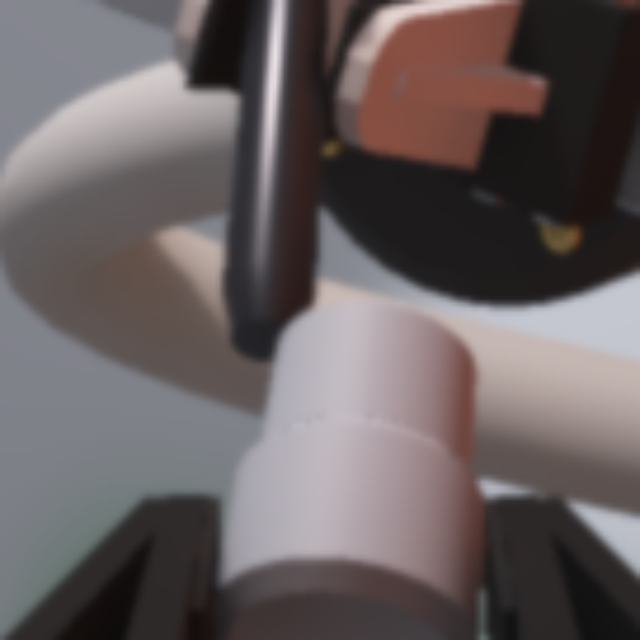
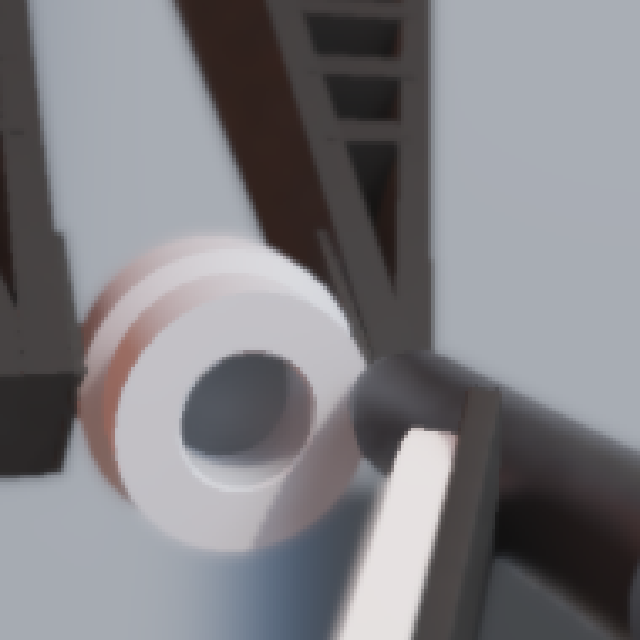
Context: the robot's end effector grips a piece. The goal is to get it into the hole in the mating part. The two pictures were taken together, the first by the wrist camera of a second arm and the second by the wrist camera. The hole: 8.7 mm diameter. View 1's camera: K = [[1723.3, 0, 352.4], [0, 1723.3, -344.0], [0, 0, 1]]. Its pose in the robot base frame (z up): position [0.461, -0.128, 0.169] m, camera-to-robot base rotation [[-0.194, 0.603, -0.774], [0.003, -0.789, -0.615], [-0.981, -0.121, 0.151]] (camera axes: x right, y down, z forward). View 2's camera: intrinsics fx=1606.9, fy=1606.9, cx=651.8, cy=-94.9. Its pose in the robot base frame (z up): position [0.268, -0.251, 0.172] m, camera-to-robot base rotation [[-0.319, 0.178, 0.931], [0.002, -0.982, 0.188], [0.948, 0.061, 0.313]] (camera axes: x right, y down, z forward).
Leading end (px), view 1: [265, 341]
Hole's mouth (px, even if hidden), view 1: [376, 366]
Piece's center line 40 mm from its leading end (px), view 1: [289, 8]
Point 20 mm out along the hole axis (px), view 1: [398, 179]
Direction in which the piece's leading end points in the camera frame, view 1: [-0.02, 0.53, -0.85]
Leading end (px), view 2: [390, 399]
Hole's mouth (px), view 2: [247, 420]
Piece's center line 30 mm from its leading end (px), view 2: [580, 515]
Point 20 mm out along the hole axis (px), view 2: [304, 496]
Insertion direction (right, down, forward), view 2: [-0.39, 0.08, 0.92]
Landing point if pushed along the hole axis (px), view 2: [388, 398]
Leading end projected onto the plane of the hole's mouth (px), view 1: [264, 345]
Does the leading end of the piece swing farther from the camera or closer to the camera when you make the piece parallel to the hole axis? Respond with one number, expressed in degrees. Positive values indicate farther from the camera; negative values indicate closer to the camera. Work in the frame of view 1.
+1
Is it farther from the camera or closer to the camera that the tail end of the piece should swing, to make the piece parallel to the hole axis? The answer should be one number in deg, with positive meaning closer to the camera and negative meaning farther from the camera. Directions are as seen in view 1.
+1
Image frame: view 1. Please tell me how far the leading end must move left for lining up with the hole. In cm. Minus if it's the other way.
-0.96
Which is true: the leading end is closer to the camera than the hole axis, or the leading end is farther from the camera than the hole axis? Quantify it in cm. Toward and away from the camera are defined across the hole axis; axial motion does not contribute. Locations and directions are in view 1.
Closer, 0.02 cm
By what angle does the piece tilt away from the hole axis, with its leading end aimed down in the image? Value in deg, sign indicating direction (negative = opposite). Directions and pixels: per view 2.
-1
